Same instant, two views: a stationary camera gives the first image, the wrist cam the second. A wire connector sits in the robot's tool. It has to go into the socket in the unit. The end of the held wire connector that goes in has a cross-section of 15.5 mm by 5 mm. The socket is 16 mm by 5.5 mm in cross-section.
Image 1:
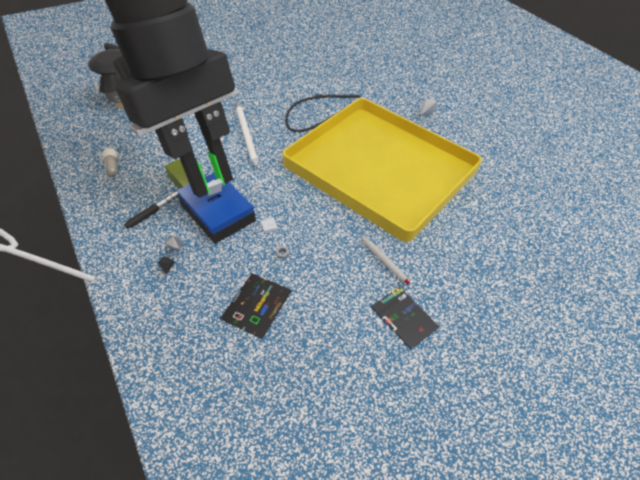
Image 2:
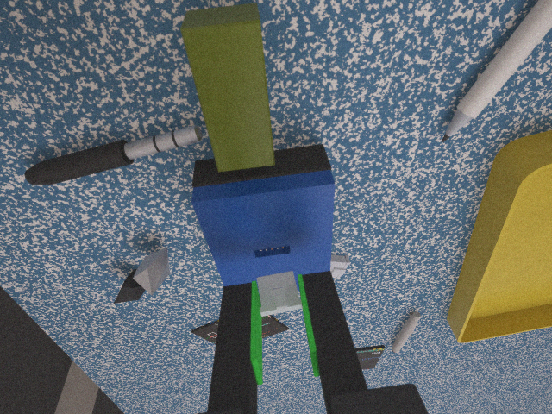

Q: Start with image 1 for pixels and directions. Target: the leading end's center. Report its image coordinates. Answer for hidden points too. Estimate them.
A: [213, 191]

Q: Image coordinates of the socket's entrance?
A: [214, 198]

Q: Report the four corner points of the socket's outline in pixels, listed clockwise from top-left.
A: [206, 199], [219, 193], [222, 196], [209, 202]

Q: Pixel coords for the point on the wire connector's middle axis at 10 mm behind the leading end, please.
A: [214, 185]

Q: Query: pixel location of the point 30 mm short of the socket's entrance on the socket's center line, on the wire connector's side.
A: [210, 178]

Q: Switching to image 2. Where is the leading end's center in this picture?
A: [274, 276]

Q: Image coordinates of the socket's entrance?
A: [272, 251]

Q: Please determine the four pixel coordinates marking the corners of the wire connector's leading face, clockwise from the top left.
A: [256, 277], [292, 270], [292, 275], [257, 281]

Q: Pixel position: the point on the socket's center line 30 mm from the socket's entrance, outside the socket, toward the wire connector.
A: [279, 315]

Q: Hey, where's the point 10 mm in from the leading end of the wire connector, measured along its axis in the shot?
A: [279, 298]

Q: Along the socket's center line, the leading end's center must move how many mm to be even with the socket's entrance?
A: 11.3 mm

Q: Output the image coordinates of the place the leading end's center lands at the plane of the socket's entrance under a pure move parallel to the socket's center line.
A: [272, 254]

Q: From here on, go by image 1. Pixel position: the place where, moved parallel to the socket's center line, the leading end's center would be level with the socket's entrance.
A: [215, 199]

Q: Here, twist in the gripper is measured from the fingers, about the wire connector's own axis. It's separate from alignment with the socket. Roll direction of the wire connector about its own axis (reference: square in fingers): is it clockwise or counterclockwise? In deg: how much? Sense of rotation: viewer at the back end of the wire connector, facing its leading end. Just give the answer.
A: 5 degrees clockwise

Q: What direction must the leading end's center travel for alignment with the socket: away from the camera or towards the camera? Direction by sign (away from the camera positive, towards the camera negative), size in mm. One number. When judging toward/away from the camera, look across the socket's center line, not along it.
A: 2.0

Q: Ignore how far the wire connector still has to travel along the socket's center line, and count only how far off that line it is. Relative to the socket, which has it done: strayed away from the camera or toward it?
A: toward

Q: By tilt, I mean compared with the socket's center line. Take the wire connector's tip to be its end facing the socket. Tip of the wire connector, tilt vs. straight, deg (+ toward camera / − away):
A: -7°

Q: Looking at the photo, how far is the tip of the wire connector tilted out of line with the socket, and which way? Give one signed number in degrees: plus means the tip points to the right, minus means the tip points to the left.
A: -8°

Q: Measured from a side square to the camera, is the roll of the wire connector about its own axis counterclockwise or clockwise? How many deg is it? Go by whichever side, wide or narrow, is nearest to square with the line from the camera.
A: 31 degrees counterclockwise

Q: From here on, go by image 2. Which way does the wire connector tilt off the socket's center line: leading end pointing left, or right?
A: left

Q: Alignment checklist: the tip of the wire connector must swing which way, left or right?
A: right
